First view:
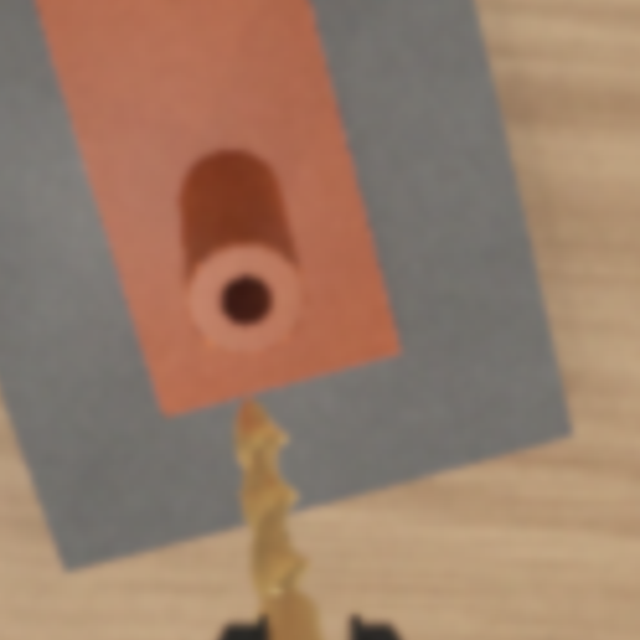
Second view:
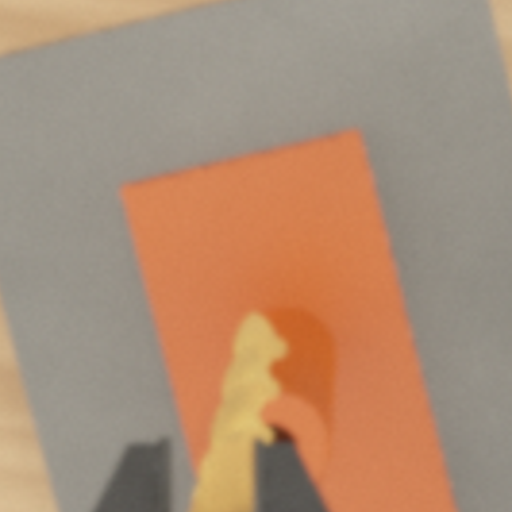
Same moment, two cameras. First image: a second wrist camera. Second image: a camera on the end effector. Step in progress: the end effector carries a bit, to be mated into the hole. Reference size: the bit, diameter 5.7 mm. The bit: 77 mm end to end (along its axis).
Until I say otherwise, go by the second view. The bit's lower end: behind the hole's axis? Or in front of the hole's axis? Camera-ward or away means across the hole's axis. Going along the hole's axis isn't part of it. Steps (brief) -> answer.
The second view: leading end at (263, 335), hole at (272, 449)
The first view: leading end at (257, 419), hole at (246, 300)
Let g be the gap along the axis, d the offset away from the second view's camera, and s the offset to the right in the second view
s ≈ -3.3 mm
In the second view it looks -12.0 mm out along the axis: 0.34 g + 0.94 d + 0.02 s = -12.0
In the first view it looks 13.2 mm out along the axis: 0.36 g - 0.89 d - 0.28 s = 13.2
Solving: g = 1.4 mm, d = -13.2 mm
Final answer: in front
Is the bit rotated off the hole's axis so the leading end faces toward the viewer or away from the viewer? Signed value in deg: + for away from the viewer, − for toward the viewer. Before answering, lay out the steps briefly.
Leading end at (263, 335)
50 mm back along its center line: (227, 500)
If it were straight, that would be at (227, 500)
The difference has a component of 0.0 px toward the viewer
At about 11.35 px/mm, that's 0.0 / 11.35 = 0.0 mm
Its rear end leans asin(0.0 / 50) = 0° that way
Final answer: 0
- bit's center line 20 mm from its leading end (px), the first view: (269, 500)
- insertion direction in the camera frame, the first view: [-0.09, -0.30, 0.95]
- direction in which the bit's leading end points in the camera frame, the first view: [-0.09, -0.30, 0.95]
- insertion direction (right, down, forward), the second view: [0.09, -0.11, 0.99]
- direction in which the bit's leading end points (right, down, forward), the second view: [0.09, -0.11, 0.99]
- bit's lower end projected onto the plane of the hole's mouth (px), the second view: (263, 332)
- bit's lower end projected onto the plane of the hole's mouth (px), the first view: (256, 414)
